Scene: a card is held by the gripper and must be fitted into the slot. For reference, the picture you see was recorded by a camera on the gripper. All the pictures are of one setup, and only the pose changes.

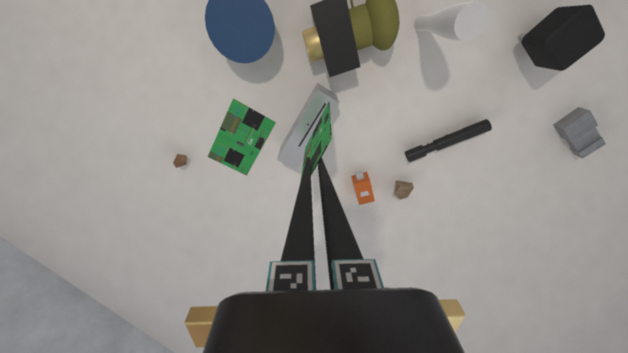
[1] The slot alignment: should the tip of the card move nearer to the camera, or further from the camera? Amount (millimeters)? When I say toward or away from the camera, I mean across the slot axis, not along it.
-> Further, 4.4 mm

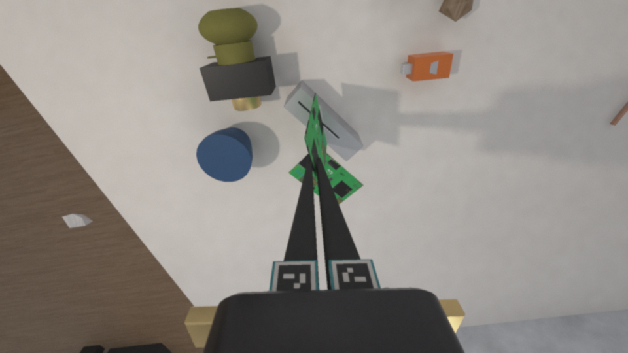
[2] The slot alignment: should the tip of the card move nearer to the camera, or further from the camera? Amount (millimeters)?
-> Further, 2.1 mm

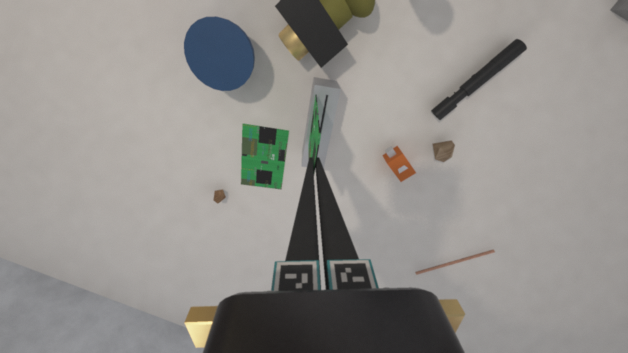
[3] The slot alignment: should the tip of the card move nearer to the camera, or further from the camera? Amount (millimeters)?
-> Further, 3.7 mm
